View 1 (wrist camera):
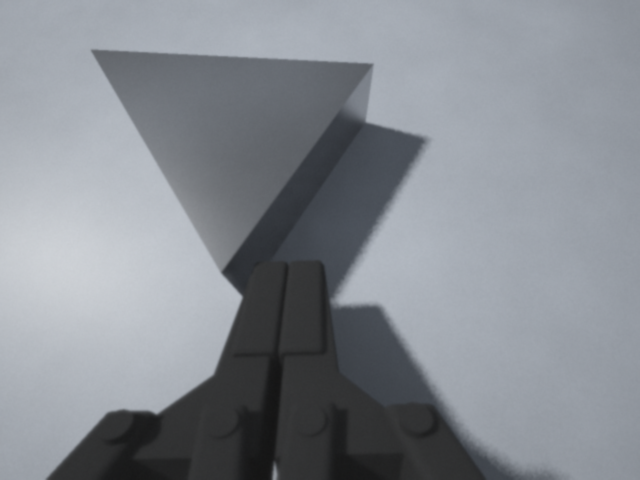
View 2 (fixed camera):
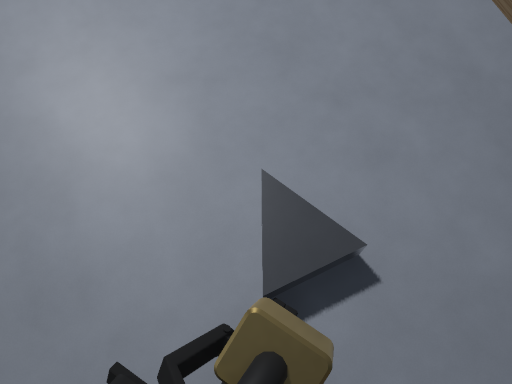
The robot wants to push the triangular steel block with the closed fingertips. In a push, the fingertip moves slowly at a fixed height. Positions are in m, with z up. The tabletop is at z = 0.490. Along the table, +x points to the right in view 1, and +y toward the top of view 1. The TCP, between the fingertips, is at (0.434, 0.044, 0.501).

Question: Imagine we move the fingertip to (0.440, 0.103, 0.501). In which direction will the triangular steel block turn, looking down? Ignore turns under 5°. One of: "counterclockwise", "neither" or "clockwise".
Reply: counterclockwise

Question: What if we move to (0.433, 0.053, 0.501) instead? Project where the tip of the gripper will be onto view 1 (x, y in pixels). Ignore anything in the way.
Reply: (289, 263)

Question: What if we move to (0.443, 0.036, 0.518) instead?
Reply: (322, 312)
